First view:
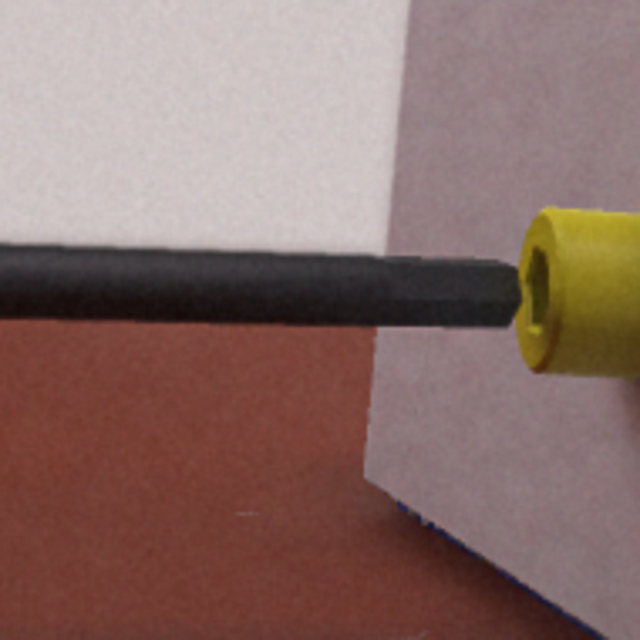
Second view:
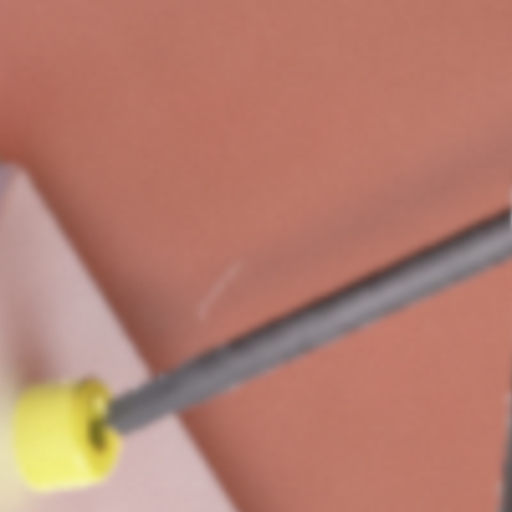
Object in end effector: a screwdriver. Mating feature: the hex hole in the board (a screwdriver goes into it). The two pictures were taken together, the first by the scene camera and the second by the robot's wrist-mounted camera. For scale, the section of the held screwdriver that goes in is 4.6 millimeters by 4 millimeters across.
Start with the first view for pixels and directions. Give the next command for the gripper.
Swing the screwdriver's rear end 19° away from the camera, pivoting on its leading end. Roll it 4° counterclockwise, as seen from its rear end. Move the screwdriver 0.5 mm away from the camera. Then push it straight in.
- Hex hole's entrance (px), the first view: [536, 290]
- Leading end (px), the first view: [505, 294]
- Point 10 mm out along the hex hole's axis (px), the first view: [382, 279]
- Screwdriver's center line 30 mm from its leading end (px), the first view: [90, 282]
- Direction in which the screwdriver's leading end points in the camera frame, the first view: [0.82, 0.04, 0.57]
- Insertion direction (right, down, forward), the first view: [0.96, 0.08, 0.26]
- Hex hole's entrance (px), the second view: [98, 426]
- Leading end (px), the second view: [116, 417]
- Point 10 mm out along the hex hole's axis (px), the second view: [190, 411]
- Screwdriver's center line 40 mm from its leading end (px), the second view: [434, 268]
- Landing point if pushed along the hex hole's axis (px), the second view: [97, 421]
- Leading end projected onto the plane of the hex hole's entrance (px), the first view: [538, 296]
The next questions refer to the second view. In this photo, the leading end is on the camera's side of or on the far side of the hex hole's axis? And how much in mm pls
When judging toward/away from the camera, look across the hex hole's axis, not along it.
Camera's side, 0.2 mm
